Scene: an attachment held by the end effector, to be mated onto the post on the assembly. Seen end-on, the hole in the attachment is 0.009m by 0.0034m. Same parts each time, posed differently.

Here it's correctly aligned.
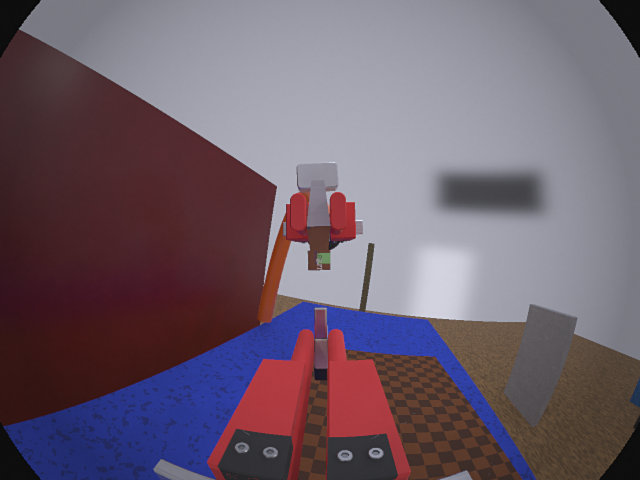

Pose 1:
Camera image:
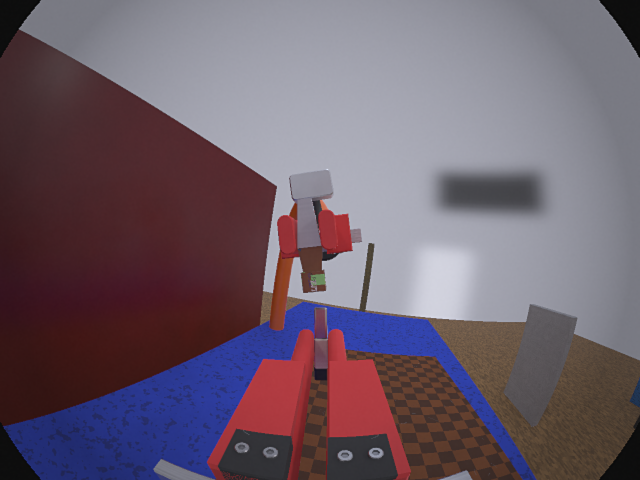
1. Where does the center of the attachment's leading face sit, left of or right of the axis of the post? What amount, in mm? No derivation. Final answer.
Left, 3.1 mm
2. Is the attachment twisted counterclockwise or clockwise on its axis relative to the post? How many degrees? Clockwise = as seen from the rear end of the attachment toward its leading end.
Clockwise, 2 degrees
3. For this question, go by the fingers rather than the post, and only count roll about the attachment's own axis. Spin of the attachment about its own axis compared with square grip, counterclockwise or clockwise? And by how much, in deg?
0 degrees
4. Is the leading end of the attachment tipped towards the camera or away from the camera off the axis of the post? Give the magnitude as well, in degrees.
0 degrees
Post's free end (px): [320, 307]
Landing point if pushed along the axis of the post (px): [315, 309]
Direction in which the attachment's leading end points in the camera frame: [0.11, 0.99, -0.05]
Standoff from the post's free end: 12.1 mm

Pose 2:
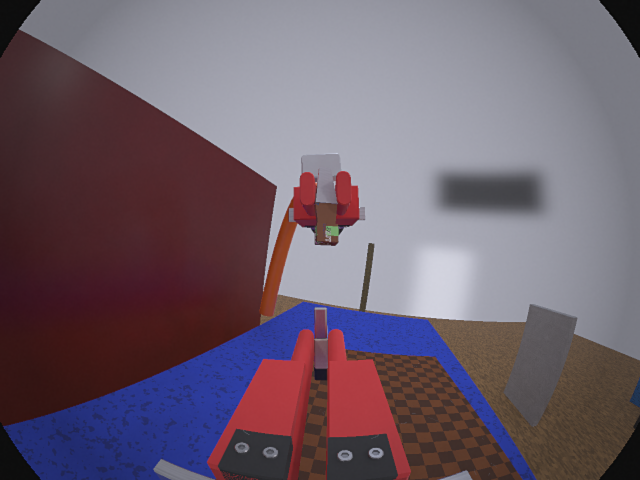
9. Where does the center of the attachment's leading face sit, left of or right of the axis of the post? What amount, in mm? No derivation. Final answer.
Right, 4.7 mm
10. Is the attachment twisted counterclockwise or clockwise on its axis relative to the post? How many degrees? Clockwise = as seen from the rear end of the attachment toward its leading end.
Counterclockwise, 14 degrees
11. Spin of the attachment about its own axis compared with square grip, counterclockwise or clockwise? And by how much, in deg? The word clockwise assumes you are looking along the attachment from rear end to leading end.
Counterclockwise, 14 degrees
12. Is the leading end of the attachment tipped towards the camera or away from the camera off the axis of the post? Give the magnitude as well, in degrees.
Towards, 15 degrees
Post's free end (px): [320, 307]
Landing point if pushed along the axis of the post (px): [327, 307]
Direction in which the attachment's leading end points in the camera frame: [0.01, 0.95, -0.30]
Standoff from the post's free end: 41.1 mm
